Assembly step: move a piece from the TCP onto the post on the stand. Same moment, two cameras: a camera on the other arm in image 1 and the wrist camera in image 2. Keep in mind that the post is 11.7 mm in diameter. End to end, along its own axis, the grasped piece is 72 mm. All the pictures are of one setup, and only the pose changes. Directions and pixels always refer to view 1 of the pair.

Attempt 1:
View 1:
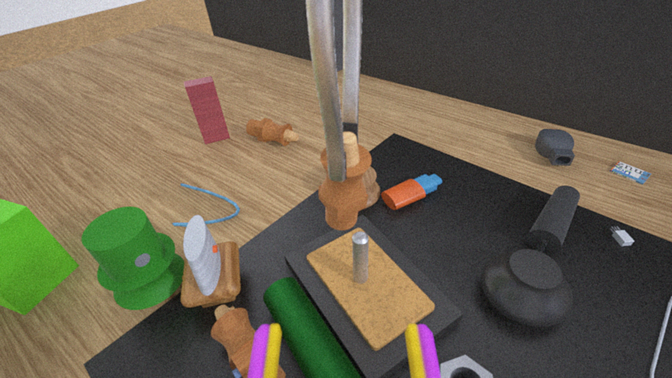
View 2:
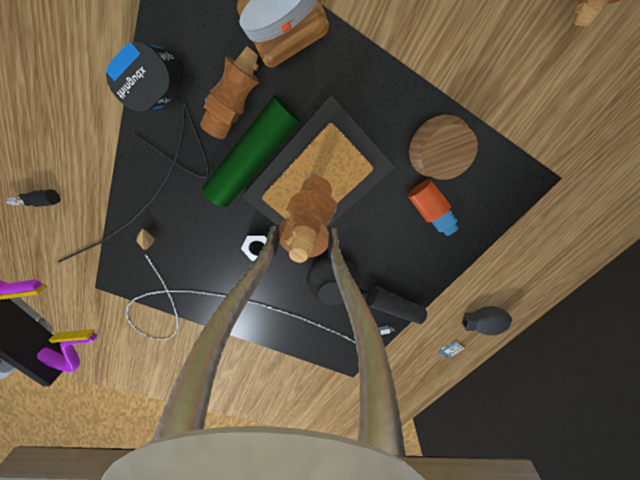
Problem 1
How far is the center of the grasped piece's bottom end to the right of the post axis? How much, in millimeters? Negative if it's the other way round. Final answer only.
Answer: -13.2
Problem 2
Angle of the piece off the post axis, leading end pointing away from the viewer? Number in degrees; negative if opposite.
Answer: 8
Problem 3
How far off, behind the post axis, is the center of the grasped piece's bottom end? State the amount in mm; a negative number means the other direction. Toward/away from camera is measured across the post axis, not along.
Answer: 6.0
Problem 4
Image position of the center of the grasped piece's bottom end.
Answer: [341, 217]

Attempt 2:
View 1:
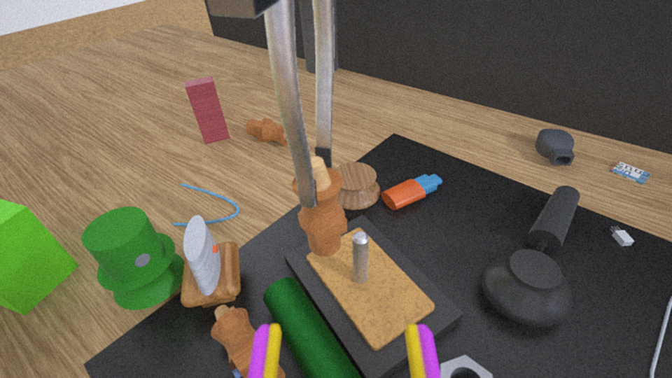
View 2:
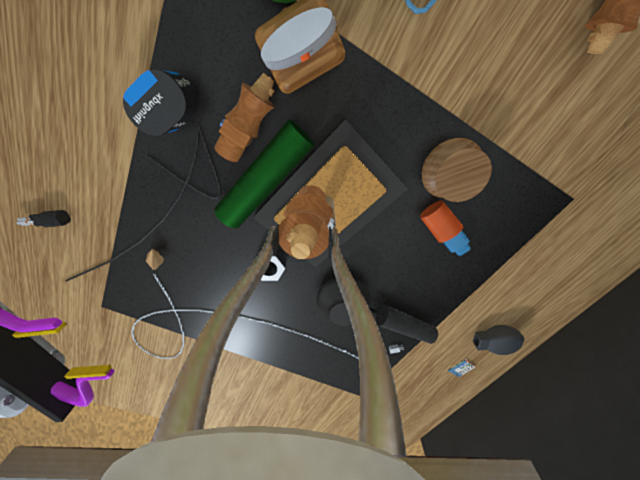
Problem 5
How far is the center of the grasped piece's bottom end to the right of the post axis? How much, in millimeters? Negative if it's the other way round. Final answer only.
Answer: -24.8
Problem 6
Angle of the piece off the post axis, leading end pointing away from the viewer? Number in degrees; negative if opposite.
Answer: 2
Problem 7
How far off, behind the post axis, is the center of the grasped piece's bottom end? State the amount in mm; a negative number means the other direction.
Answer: -7.2
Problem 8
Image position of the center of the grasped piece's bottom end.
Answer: [325, 243]

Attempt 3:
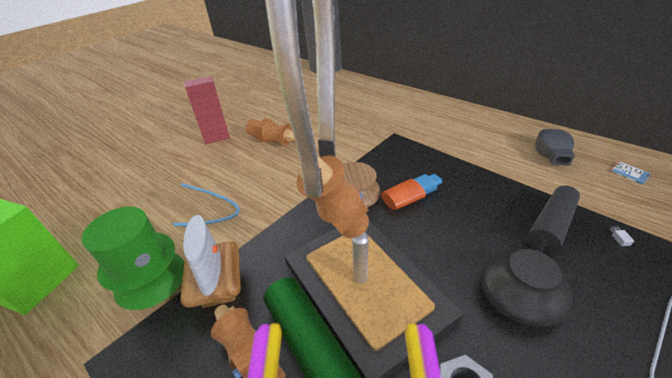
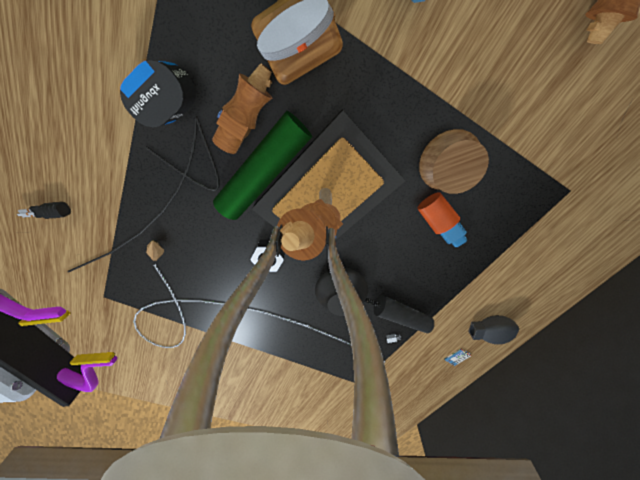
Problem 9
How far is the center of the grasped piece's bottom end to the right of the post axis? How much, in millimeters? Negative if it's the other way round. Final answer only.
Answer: -4.7
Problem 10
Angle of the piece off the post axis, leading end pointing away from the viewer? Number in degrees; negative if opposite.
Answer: 13
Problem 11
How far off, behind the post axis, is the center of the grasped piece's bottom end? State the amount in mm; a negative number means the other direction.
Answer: 1.1
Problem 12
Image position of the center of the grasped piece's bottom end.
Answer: [353, 224]
